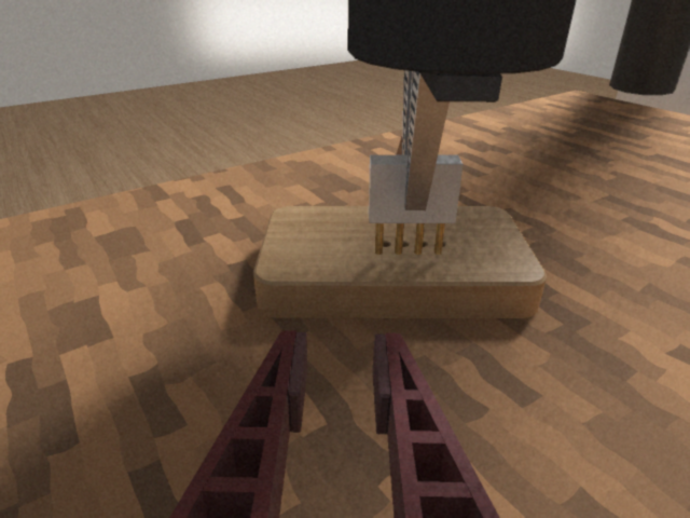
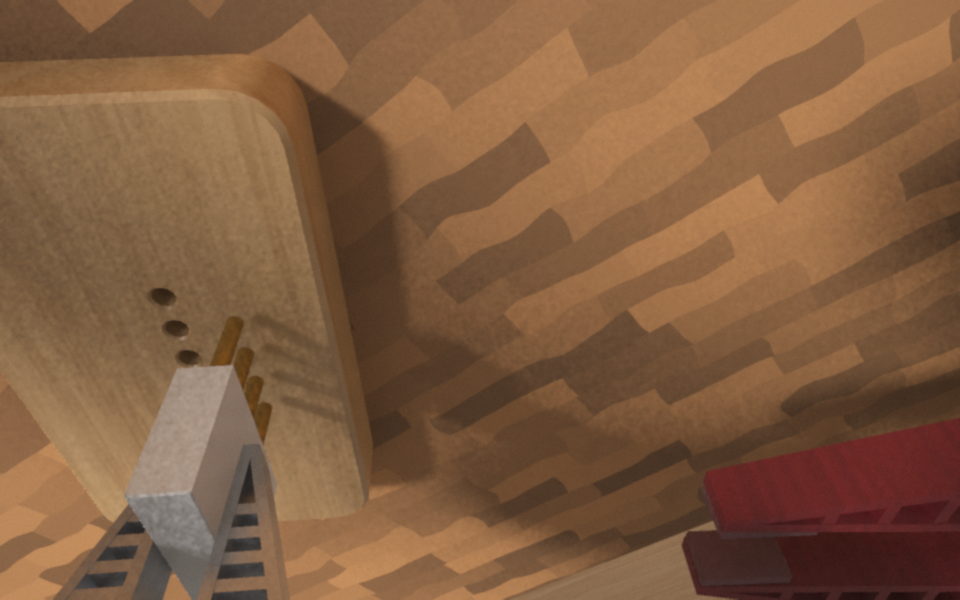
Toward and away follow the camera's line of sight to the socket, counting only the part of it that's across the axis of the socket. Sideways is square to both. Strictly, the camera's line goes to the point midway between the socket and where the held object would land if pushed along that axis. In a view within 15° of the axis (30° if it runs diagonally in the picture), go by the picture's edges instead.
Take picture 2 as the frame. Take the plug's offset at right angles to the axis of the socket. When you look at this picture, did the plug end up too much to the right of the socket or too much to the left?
right
